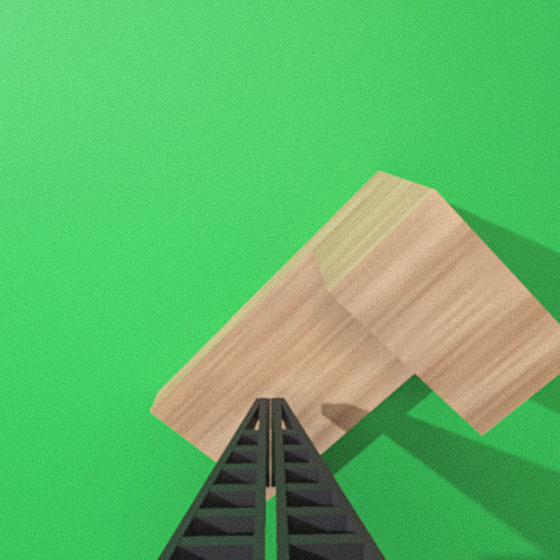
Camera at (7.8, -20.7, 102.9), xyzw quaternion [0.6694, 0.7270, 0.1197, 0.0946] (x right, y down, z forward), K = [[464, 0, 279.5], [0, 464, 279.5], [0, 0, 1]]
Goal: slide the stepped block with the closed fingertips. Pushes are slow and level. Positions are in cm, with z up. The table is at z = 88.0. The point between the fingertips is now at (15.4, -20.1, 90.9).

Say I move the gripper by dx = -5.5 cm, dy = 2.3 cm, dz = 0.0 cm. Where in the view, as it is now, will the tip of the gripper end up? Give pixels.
(374, 226)

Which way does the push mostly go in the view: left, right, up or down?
up

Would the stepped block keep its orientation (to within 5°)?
No.

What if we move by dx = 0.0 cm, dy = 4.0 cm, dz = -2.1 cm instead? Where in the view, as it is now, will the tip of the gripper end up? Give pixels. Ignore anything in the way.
(385, 376)

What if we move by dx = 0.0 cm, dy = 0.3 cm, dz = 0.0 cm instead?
(280, 405)
